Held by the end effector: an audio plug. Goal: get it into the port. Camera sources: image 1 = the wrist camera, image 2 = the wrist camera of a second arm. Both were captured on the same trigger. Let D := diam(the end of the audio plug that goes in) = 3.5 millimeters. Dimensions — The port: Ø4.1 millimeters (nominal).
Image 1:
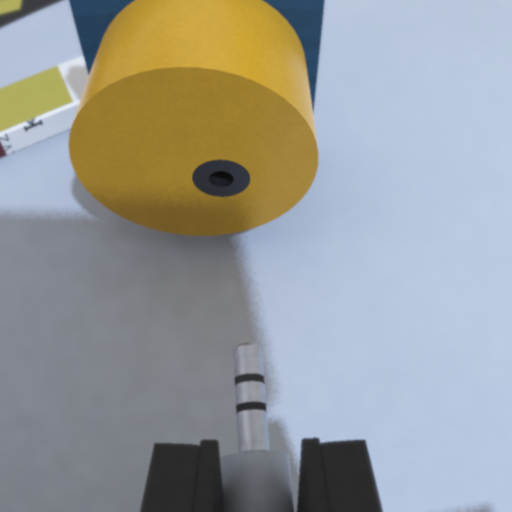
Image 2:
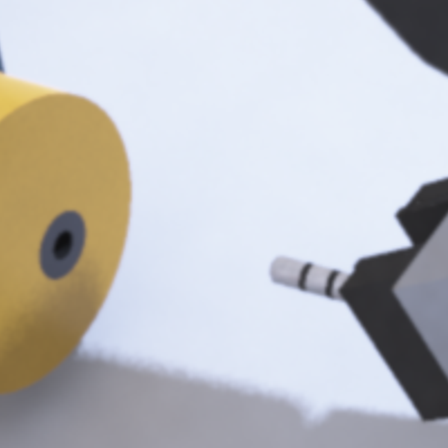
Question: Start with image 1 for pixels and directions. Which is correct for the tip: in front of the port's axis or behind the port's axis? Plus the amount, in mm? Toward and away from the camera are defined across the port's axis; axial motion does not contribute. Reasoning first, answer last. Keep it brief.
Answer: Image 1: tip at (247, 346), port at (221, 178)
Image 2: tip at (274, 268), port at (62, 245)
Let g be the gap along the axis, d the offset away from image 1's camera, and s the offset to the right in image 1
s ≈ 4.0 mm
In image 1 it looks 20.5 mm out along the axis: 0.77 g + 0.63 d - 0.02 s = 20.5
In image 2 it looks -6.2 mm across the axis (down is positive): 0.69 d - 0.72 s = -6.2
Solving: g = 30.7 mm, d = -4.8 mm
=> 4.8 mm in front
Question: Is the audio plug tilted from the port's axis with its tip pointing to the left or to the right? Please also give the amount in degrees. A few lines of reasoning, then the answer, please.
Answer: Tip at (247, 346)
20 mm back along its center line: (258, 507)
If it were straight, that would be at (248, 508)
The difference has a component of 9.5 px to the right
At about 9.24 px/mm, that's 9.5 / 9.24 = 1.0 mm
Its rear end leans asin(1.0 / 20) = 3° that way, so its tip points to the left
=> 3° left
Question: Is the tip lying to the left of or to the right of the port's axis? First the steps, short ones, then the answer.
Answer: Tip at (247, 346), port at (221, 178)
Gap along the axis ≈ 30.5 mm
Pushed straight in, it lands at (246, 160)
Its miss has a component of 24.9 px to the right
Scale that way ≈ 6.23 px/mm
Offset = 24.9 / 6.23 = 4.0 mm
=> right
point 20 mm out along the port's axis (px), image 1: (217, 288)
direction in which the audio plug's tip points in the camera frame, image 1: [-0.06, -0.73, 0.68]
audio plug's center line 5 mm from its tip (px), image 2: (311, 278)
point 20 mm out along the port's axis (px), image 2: (186, 291)
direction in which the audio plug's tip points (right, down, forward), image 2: [-0.88, -0.23, 0.42]
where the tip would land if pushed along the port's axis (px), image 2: (76, 199)
